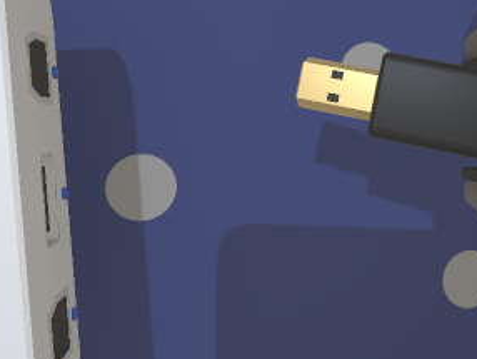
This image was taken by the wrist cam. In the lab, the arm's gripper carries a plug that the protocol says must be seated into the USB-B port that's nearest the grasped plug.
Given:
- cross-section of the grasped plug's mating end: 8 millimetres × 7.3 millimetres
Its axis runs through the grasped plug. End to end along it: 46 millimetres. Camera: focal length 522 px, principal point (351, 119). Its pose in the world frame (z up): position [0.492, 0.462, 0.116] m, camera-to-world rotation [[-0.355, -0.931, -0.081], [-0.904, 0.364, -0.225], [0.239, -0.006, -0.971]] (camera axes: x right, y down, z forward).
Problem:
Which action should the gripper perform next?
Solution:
Tilt the plug's tail end 13° toward the top of the picture and 21° further from the camera, pivoting on its leading end. Shift the plug 4.2 mm toward the top of the picture and 2.0 mm further from the camera. Then guide it straight in.

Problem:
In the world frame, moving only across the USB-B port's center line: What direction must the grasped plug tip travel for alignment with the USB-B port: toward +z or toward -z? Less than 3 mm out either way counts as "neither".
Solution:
neither

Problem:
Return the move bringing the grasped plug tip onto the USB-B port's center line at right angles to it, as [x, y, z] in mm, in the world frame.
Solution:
[4.1, -1.3, -1.6]

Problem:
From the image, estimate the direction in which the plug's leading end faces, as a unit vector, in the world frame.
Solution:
[0.52, 0.79, -0.32]

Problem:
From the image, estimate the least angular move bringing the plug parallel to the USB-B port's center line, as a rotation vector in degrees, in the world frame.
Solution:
[18, -6, 16]
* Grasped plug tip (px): (303, 81)
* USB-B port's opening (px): (39, 68)
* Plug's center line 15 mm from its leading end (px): (395, 99)
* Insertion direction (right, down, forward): [-0.97, 0.08, -0.24]
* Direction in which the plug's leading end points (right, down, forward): [-0.98, -0.19, 0.09]
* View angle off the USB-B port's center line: 73°
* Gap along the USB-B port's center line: 38.2 mm
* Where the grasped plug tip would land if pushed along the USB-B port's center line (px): (38, 97)
